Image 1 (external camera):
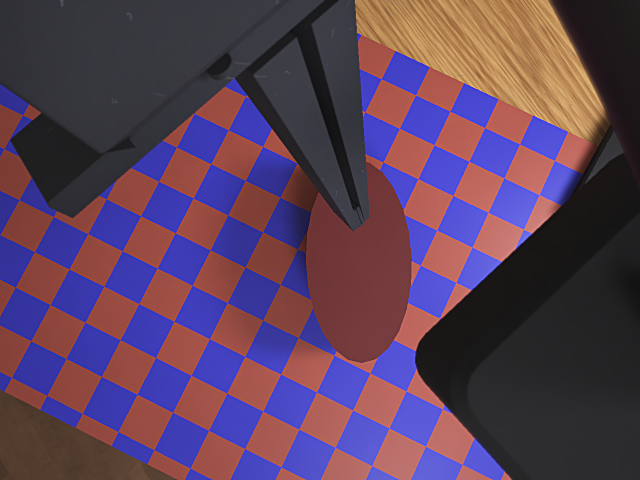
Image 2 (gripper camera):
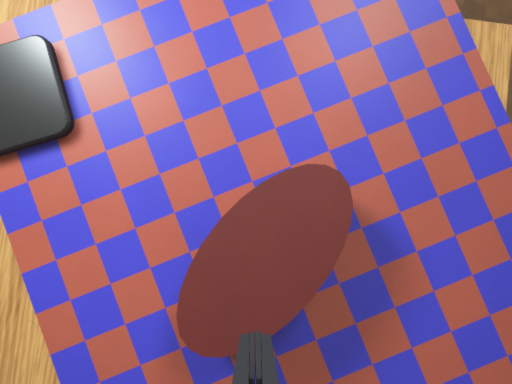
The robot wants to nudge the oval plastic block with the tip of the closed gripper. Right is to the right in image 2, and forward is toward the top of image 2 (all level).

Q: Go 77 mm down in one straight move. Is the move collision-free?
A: No.
